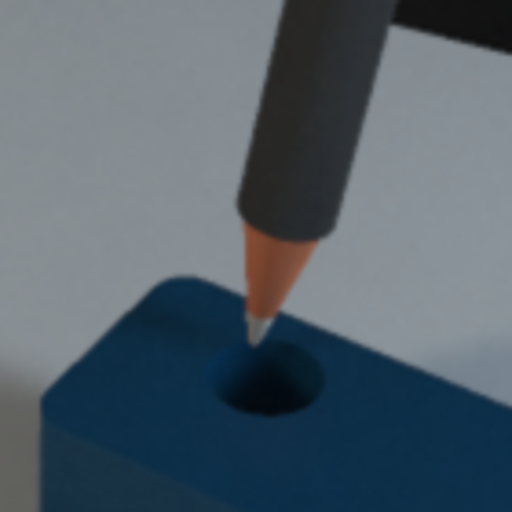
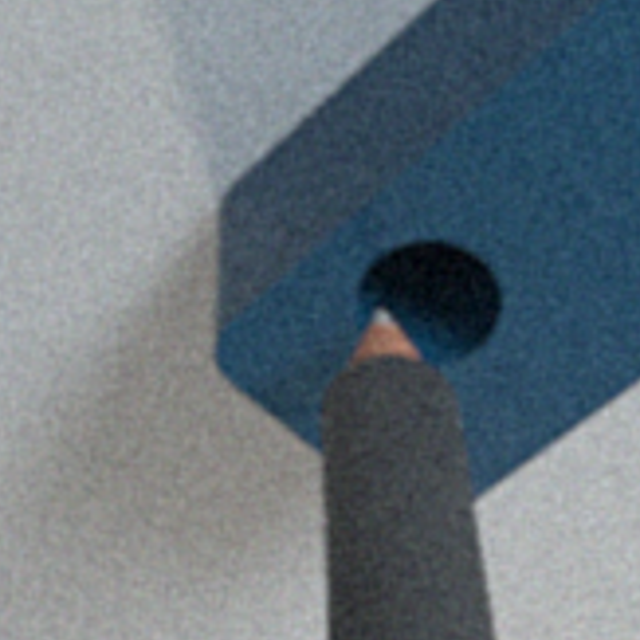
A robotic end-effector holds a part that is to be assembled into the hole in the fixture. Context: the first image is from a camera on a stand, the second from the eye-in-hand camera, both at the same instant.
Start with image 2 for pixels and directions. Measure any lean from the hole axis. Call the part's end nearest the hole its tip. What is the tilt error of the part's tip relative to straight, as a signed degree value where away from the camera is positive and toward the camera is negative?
+8°
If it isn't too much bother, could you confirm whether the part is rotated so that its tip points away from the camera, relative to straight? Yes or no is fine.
Yes
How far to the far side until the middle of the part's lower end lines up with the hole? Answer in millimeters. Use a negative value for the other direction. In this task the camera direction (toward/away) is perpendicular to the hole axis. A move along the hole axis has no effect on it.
+0.2
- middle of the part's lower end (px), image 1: (253, 341)
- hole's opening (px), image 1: (265, 376)
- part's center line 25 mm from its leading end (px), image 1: (282, 229)
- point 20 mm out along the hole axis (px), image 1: (272, 288)
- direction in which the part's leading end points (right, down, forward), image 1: [-0.17, 0.73, 0.66]
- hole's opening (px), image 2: (428, 305)
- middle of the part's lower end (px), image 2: (380, 317)
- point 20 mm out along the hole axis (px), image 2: (438, 389)
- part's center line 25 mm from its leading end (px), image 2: (388, 402)
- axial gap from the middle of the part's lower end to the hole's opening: 2.4 mm
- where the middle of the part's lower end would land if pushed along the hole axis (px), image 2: (379, 308)
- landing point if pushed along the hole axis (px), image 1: (253, 352)
